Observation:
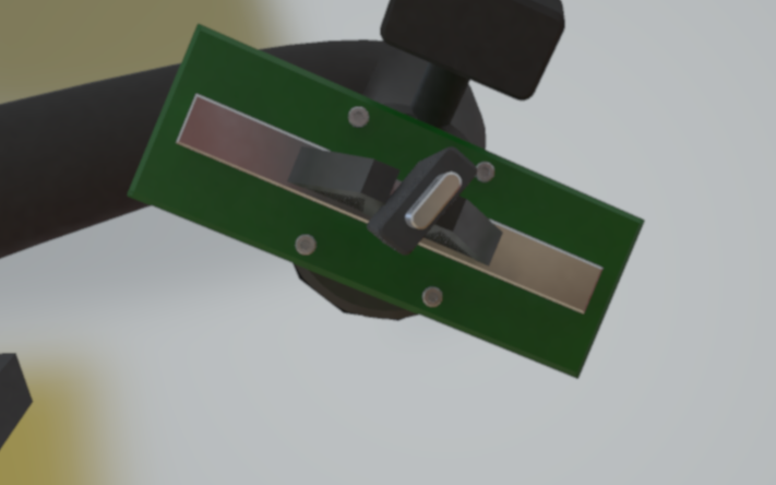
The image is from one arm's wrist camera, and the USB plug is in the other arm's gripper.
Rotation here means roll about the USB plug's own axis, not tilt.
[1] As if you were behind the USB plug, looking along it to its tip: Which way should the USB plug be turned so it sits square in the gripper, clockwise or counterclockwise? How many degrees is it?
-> clockwise, 18 degrees
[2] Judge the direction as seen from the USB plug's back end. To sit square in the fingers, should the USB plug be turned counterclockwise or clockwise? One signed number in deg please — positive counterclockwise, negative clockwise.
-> -18
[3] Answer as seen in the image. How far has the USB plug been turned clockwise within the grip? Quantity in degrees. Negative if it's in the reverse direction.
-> 18
